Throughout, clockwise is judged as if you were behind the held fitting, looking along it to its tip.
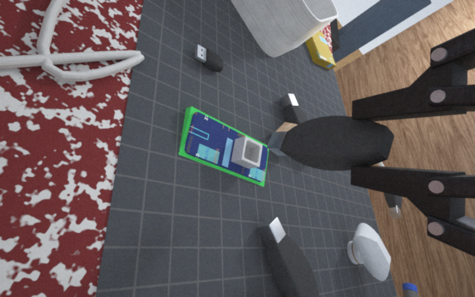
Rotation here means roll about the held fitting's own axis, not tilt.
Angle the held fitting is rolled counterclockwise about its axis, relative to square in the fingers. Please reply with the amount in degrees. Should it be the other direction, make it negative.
-27
